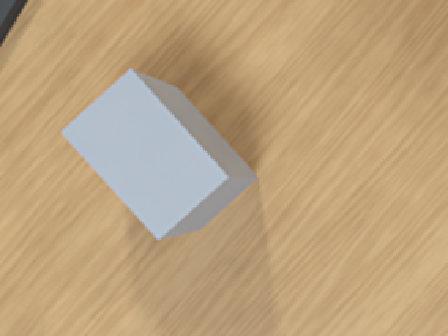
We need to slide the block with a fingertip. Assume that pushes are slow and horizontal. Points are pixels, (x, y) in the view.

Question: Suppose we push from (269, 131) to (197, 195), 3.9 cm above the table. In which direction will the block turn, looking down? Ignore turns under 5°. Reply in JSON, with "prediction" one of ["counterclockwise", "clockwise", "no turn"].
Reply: {"prediction": "clockwise"}
